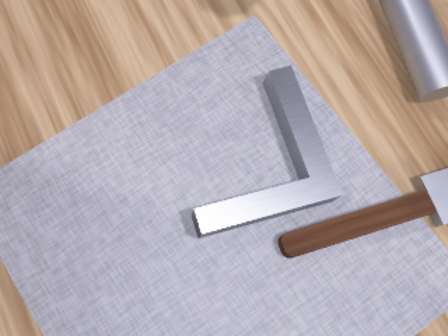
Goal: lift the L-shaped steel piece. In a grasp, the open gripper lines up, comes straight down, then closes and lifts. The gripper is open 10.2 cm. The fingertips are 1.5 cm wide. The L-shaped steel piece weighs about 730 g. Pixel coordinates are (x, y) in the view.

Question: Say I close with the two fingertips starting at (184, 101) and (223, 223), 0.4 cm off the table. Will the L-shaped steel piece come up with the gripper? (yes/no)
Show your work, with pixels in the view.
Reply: Way in: a finger hits the L-shaped steel piece at (238, 216).
Answer: no
